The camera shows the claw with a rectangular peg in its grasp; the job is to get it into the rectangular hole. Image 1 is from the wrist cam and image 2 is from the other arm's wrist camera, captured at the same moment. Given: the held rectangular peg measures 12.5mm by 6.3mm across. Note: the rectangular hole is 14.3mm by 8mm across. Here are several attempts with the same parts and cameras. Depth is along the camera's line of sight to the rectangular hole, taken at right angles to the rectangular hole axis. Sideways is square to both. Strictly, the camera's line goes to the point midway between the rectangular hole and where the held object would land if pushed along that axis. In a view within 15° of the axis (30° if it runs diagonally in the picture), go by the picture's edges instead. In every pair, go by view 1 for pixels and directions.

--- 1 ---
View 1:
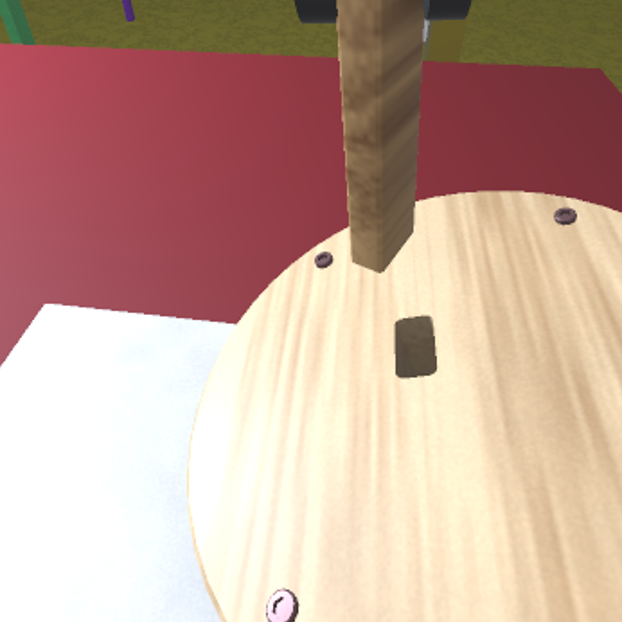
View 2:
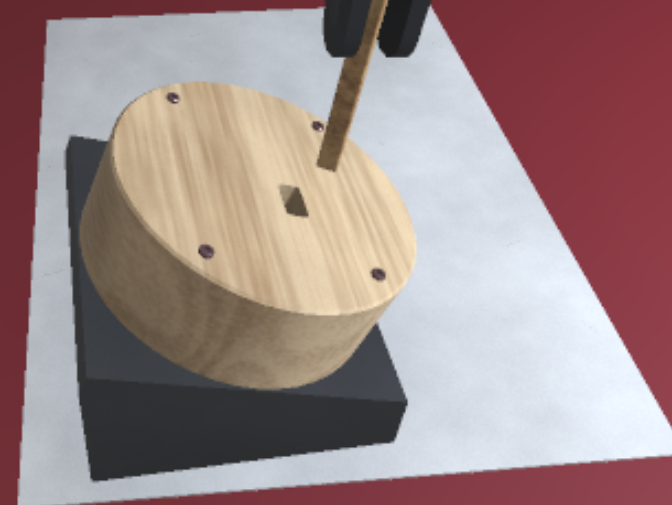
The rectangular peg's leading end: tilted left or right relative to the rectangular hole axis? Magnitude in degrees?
14° left
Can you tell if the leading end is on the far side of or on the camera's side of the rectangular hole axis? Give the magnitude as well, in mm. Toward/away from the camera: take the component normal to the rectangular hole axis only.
4.8 mm to the far side
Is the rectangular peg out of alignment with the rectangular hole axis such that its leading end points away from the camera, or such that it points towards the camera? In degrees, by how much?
3° away
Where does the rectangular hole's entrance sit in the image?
x=414, y=345
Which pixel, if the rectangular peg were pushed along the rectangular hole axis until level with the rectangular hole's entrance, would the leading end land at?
x=411, y=326
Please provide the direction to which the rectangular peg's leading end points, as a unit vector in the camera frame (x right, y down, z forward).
[0.04, 0.74, 0.67]
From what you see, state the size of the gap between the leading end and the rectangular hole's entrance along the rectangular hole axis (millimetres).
23.3

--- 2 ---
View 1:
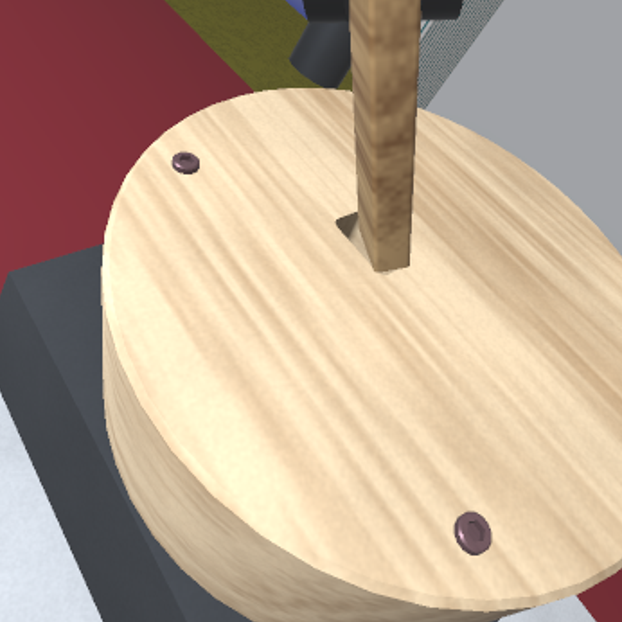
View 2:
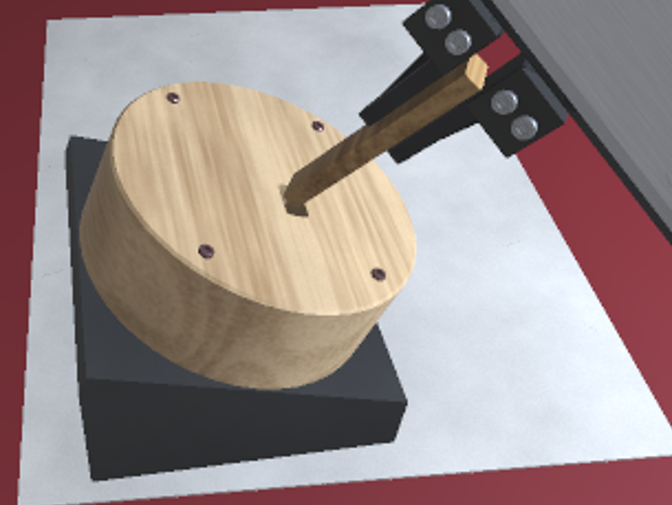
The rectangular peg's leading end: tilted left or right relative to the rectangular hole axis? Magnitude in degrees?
21° right
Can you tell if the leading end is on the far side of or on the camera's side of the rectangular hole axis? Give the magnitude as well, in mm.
1.6 mm to the camera's side
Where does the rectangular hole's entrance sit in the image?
x=372, y=241
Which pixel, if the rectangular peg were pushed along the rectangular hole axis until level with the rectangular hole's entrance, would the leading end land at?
x=379, y=252
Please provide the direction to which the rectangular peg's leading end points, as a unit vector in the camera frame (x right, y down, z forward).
[0.04, 0.74, 0.67]
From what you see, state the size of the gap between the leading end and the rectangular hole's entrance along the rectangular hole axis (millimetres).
2.0

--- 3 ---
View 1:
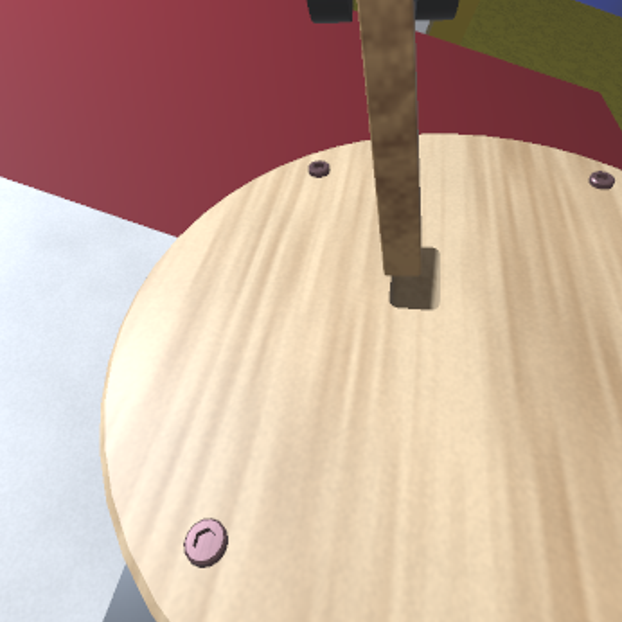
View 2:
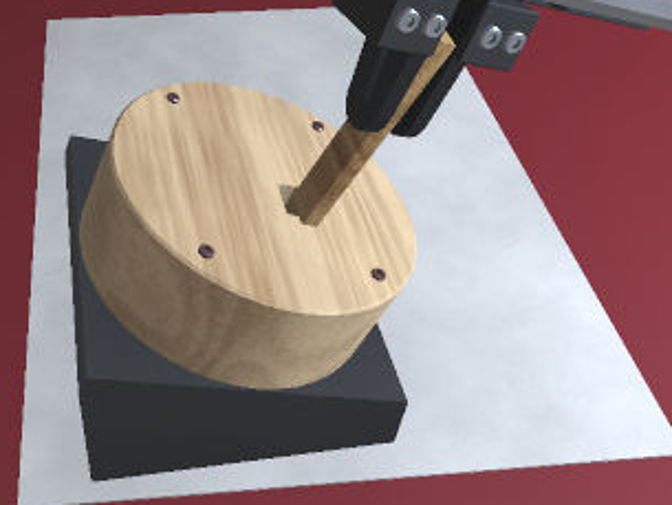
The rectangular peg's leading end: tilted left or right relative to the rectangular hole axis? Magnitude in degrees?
4° right
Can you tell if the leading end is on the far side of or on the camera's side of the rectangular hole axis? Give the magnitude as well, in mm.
5.1 mm to the far side
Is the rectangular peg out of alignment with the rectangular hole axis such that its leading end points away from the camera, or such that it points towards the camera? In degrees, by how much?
2° towards
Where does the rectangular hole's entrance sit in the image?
x=415, y=275
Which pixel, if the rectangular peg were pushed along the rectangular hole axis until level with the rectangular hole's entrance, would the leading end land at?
x=403, y=253
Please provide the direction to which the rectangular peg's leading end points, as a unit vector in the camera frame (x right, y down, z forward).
[0.11, 0.77, 0.63]
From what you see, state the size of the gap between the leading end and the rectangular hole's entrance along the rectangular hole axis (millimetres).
0.8

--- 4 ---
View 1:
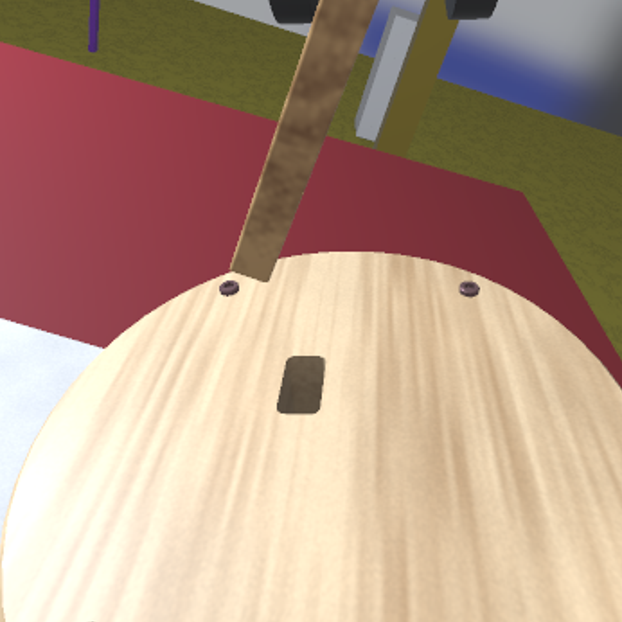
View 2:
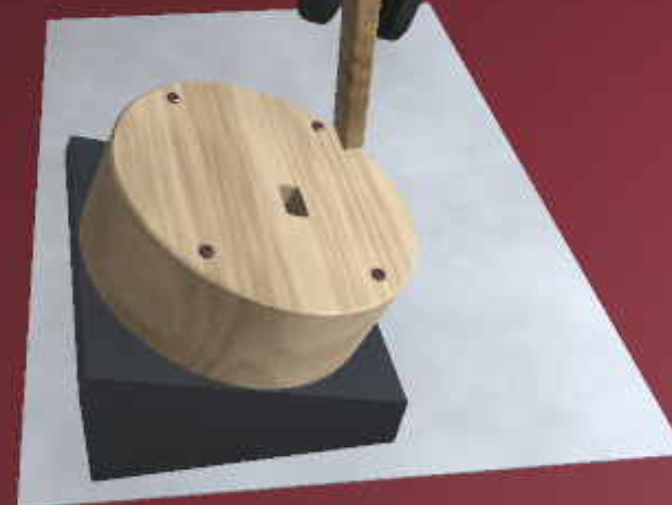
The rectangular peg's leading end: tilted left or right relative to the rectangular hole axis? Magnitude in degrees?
23° left
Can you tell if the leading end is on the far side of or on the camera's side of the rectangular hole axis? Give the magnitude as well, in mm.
1.5 mm to the far side
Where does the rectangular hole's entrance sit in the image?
x=302, y=383
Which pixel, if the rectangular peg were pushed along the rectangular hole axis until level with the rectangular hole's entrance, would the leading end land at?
x=276, y=381
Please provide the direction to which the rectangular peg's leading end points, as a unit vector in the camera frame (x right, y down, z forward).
[-0.37, 0.79, 0.49]
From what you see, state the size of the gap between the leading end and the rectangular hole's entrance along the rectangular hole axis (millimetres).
29.4
